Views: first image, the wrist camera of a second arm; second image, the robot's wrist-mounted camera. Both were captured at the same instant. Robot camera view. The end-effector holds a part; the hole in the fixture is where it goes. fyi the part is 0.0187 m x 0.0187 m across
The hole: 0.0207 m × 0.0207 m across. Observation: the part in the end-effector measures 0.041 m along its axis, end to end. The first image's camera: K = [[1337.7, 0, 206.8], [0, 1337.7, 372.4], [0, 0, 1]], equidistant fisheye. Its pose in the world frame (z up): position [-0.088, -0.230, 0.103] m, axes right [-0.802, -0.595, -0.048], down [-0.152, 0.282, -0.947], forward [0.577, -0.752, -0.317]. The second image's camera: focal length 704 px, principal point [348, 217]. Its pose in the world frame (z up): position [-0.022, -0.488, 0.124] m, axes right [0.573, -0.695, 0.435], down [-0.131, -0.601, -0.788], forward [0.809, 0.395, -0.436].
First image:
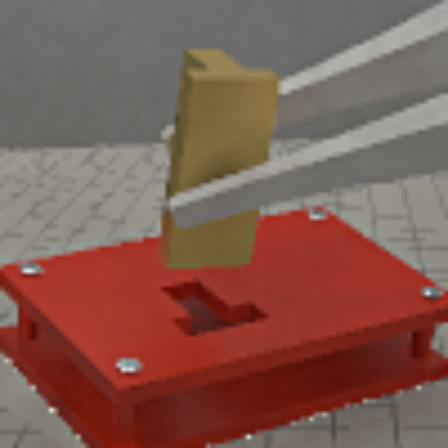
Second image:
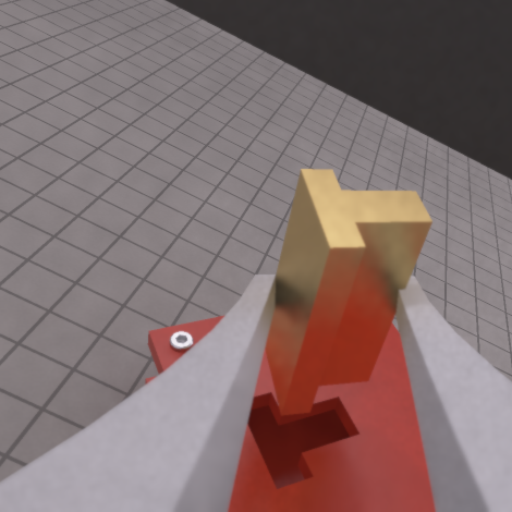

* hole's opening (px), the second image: [304, 428]
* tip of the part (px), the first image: [192, 247]
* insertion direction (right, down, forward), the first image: [-0.10, 0.85, 0.52]
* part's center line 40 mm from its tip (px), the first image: [218, 67]
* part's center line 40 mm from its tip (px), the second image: [369, 211]
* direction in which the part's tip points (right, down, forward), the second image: [-0.23, 0.76, 0.61]
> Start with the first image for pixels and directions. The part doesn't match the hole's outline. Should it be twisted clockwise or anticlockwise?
anticlockwise
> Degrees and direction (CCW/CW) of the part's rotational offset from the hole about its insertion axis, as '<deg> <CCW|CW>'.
10.7 CW
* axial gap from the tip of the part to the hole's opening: 13.7 mm
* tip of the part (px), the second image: [317, 369]
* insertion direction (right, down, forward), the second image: [-0.21, 0.78, 0.59]
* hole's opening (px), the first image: [203, 305]
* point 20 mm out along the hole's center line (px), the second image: [323, 362]
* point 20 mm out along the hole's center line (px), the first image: [213, 221]
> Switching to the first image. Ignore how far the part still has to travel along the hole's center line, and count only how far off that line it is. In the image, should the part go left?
No
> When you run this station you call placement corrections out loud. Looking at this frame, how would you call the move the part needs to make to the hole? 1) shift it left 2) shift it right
2
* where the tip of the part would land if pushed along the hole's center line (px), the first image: [186, 304]
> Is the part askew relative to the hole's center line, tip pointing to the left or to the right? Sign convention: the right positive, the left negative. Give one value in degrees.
-1.9
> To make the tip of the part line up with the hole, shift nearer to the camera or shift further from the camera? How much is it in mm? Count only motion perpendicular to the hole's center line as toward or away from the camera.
further, 0.4 mm
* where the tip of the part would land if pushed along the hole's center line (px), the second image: [305, 413]
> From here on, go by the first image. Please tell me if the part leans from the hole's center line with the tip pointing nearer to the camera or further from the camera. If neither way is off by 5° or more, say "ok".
ok
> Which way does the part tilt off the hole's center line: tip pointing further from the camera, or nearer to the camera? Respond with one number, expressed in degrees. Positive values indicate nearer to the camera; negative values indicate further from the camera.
+1.4
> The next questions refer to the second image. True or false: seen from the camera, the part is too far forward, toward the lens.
False
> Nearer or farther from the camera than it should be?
farther
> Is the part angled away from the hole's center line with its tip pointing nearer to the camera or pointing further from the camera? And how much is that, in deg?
further, 1.9°
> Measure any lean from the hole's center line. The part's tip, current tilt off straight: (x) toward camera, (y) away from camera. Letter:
y
